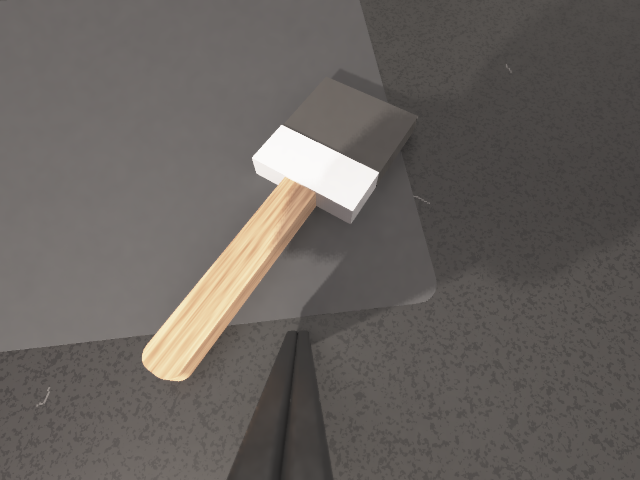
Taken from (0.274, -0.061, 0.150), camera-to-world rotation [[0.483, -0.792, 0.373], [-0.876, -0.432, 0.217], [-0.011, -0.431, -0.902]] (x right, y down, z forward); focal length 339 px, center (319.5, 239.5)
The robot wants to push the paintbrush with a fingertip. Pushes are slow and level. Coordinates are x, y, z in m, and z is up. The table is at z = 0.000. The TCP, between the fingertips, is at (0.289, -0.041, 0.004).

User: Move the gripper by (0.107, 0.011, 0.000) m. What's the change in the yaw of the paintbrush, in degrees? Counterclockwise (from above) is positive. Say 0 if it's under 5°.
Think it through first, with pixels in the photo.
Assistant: The push goes from (298, 339) to (381, 151).
In the photo, it goes mostly up.
The center of mass is at (306, 183).
The push's line passes right of the center of mass.
Pushing up, right of the center of mass, turns it counterclockwise.
Answer: 29
